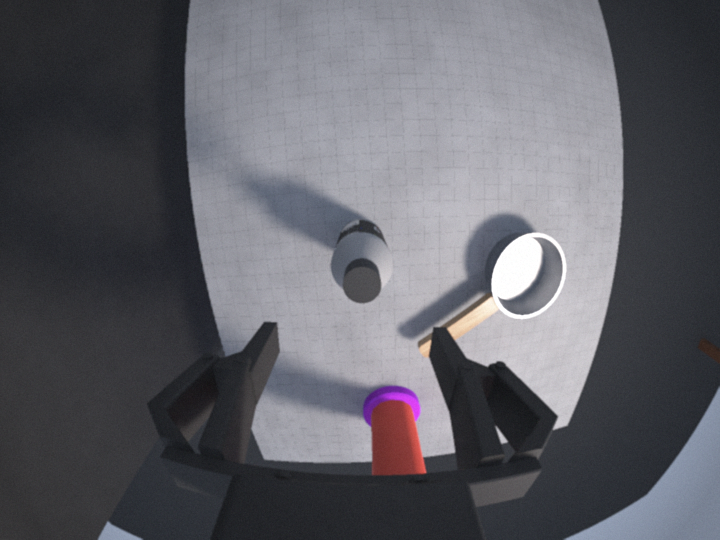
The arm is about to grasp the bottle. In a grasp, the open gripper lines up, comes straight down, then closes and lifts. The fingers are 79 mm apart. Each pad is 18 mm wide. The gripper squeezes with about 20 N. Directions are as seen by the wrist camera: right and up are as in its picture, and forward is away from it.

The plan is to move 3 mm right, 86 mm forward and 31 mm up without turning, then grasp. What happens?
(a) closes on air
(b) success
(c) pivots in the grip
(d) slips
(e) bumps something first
b
